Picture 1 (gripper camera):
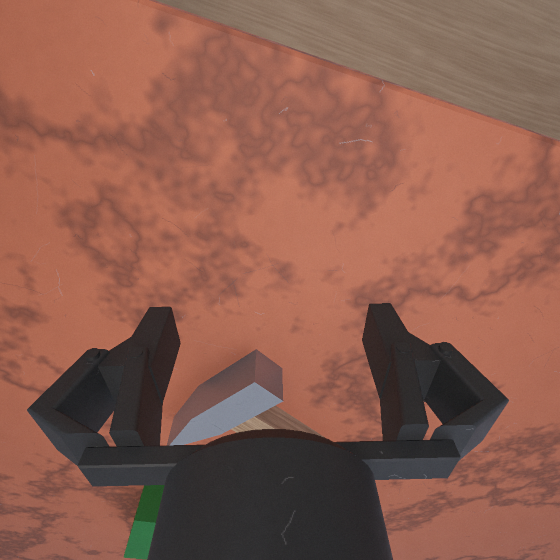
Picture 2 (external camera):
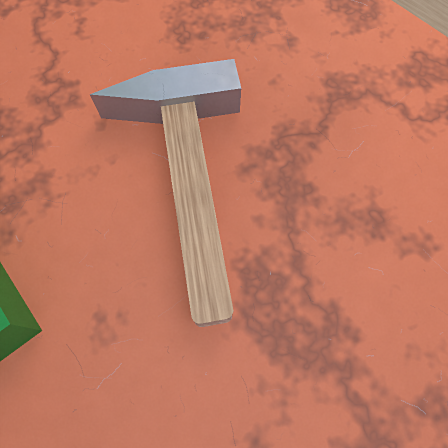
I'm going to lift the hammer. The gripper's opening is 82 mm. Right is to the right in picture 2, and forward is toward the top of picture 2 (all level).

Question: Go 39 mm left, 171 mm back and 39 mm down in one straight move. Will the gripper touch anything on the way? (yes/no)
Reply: no
